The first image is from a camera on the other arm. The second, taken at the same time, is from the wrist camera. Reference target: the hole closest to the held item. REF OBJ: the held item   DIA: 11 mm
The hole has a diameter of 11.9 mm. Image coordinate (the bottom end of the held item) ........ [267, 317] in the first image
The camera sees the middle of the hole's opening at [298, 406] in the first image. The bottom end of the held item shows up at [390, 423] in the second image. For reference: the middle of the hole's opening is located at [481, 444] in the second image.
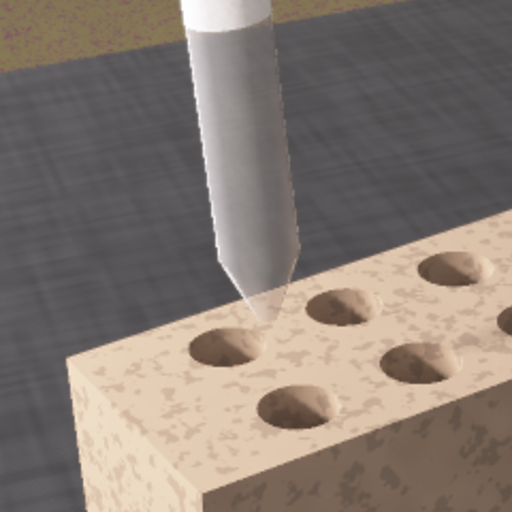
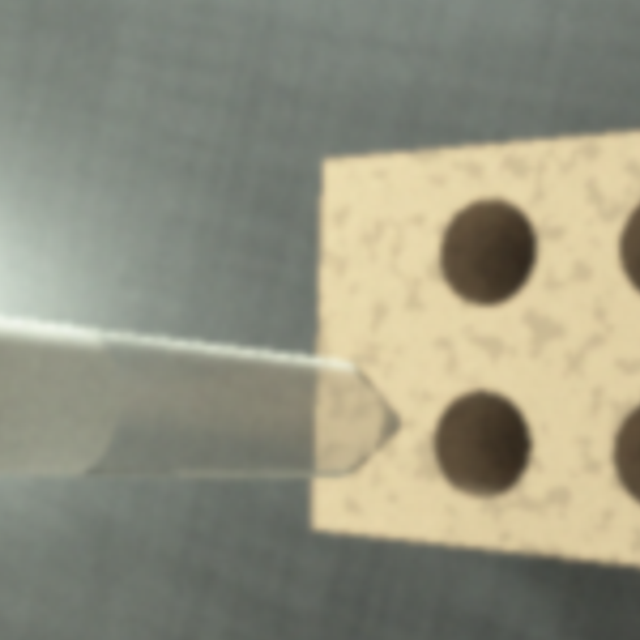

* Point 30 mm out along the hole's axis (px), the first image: [285, 216]
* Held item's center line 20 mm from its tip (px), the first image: [250, 186]
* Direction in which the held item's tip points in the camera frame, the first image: [0.16, 0.89, 0.43]
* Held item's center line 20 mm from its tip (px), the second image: [266, 415]
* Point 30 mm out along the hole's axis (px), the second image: [324, 450]
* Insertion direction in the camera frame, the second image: [0.60, 0.03, 0.80]
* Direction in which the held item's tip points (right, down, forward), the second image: [0.63, 0.07, 0.77]
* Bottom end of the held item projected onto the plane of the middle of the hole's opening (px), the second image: [459, 422]
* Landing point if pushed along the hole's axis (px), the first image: [274, 405]
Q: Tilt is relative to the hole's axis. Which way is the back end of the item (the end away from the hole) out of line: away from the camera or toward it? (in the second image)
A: Away from the camera
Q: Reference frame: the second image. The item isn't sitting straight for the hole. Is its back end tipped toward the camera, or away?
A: Away
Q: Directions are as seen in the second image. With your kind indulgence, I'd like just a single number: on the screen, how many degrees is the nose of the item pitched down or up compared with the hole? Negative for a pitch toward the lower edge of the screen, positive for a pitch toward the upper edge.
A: -3°
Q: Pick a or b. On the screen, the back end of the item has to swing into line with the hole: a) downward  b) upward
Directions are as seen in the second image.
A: a
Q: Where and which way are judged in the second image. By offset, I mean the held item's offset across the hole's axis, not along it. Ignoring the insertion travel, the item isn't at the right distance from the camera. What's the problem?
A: It's too far from the camera.
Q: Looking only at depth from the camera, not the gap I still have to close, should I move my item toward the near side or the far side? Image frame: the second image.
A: Toward the near side.
